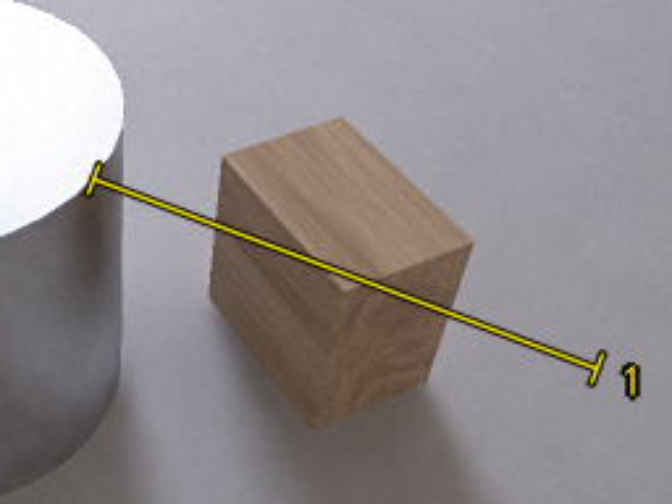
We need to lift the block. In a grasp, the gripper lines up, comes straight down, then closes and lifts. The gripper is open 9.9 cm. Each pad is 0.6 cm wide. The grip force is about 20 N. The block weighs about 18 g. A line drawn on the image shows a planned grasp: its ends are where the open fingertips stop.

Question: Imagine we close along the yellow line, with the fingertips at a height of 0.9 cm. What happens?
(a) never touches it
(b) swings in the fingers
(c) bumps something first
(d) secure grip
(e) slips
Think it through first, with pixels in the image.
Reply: Open fingertips: [93, 179] and [597, 368]
Way in: clear.
The fingers overlap it by 2.6 cm from their tips.
They meet a corner or a slope.
That's too steep for friction to hold.
Answer: e
